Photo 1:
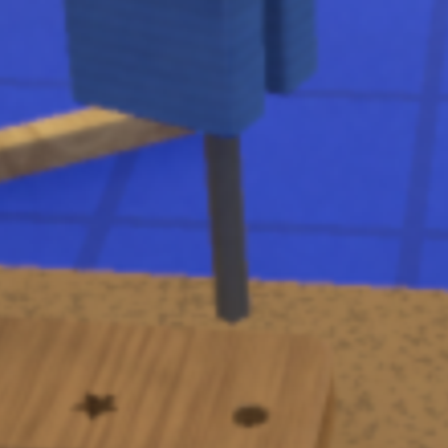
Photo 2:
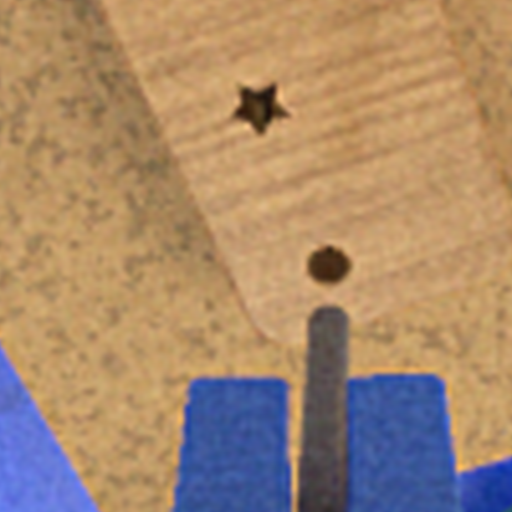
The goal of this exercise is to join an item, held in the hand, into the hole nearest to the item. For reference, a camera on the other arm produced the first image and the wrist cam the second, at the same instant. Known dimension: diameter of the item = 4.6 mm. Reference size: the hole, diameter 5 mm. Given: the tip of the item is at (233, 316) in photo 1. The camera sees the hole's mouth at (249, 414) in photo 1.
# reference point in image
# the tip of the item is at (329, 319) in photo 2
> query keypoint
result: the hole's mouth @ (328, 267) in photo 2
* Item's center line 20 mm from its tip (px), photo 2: (324, 426)
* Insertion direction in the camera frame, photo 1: [0.00, 0.82, 0.58]
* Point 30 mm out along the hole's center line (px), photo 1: (242, 221)
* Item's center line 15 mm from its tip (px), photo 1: (226, 218)
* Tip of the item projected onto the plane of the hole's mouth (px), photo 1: (237, 411)
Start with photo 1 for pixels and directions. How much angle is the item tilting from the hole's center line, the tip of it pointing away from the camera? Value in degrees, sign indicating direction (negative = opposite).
2
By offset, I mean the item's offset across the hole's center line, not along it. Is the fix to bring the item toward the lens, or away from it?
Toward the lens, 1.0 mm.
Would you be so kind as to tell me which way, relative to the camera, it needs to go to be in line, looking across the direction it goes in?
Toward the camera
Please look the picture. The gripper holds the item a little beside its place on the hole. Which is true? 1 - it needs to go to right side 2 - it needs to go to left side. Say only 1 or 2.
1
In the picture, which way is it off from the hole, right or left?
left
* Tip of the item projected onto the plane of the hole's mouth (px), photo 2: (327, 252)
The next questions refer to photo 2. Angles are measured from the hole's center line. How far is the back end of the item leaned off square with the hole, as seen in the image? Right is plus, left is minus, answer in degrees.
-2°
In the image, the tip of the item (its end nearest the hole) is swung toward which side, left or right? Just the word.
right
